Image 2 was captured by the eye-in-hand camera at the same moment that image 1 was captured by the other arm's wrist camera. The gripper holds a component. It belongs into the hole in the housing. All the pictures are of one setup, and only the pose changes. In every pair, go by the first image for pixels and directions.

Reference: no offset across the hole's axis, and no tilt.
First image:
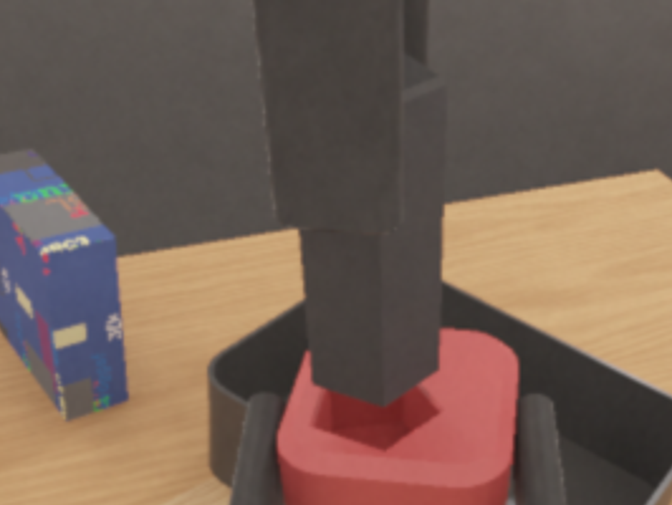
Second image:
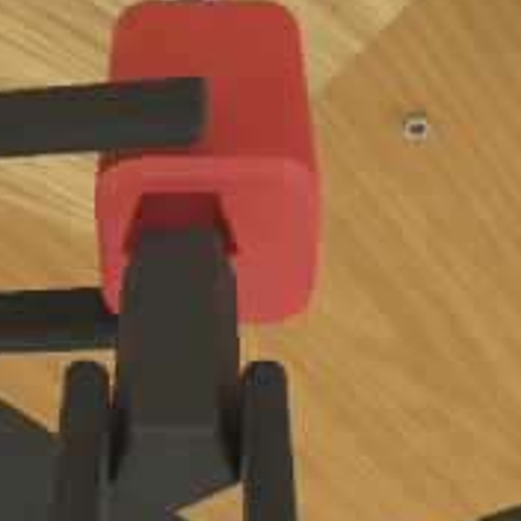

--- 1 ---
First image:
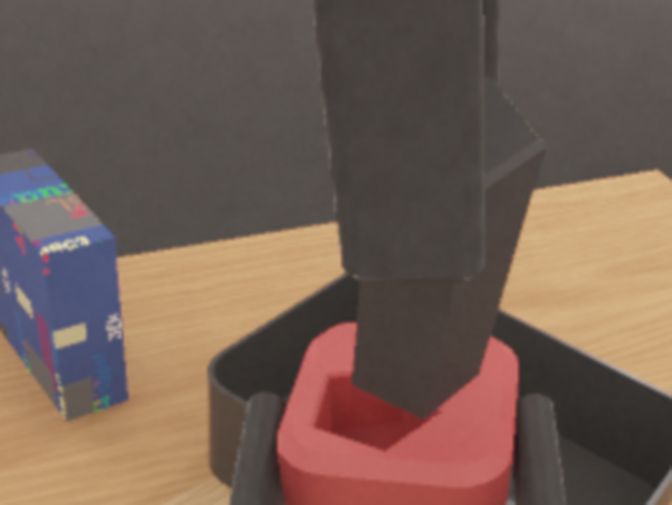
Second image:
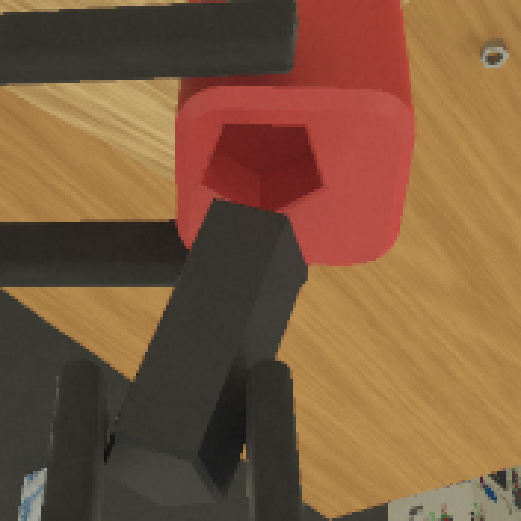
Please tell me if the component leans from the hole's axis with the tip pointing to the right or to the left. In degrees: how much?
left, 6°

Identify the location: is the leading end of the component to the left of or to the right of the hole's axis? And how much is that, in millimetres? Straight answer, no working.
right, 5.7 mm

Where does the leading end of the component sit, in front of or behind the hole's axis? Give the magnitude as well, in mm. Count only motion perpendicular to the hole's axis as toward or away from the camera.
in front, 2.2 mm

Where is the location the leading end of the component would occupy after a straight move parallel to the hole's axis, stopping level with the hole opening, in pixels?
(411, 412)
